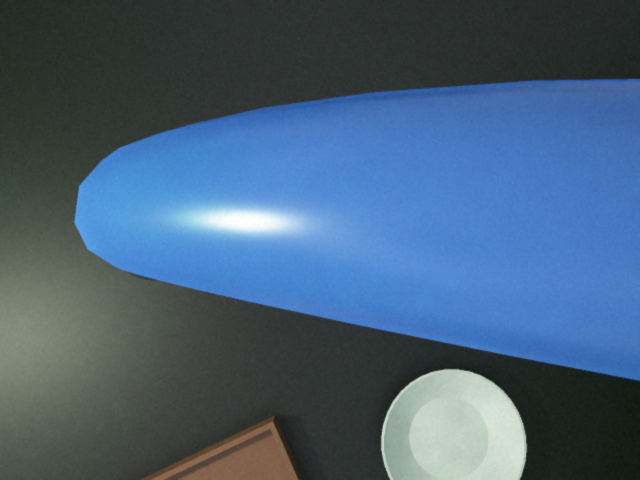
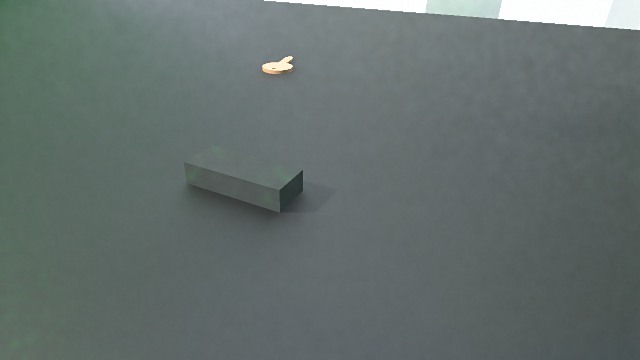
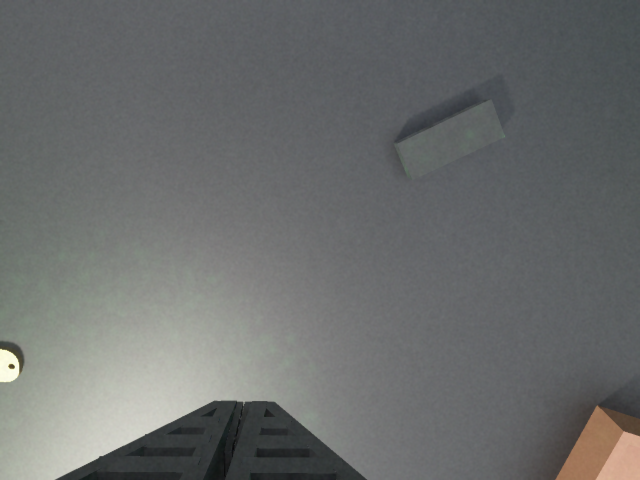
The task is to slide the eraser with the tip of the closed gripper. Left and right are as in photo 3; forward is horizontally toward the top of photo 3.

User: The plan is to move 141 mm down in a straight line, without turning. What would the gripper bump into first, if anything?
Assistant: Nothing
